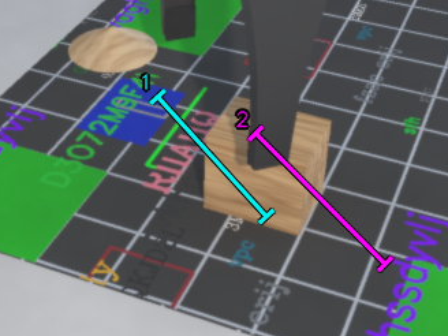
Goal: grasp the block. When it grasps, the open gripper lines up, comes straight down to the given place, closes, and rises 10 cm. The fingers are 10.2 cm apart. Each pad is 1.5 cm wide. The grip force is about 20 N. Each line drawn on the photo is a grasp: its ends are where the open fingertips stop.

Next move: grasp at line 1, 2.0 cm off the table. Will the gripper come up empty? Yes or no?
Yes
